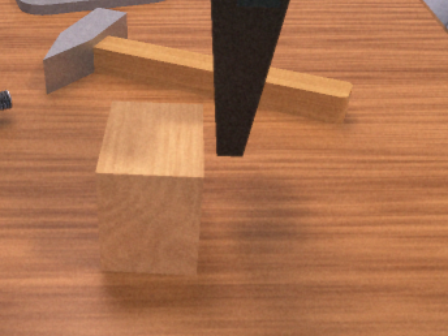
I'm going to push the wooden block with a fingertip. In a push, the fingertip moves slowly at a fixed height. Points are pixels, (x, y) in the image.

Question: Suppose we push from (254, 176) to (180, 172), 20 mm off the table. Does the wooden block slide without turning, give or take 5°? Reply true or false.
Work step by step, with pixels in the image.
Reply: In the image, it goes mostly left.
The center of mass is at (153, 185). Projected to the push's height, it's at (152, 205).
The push's line passes above the center of mass.
Pushing left, above the center of mass, turns it counterclockwise.
Answer: false
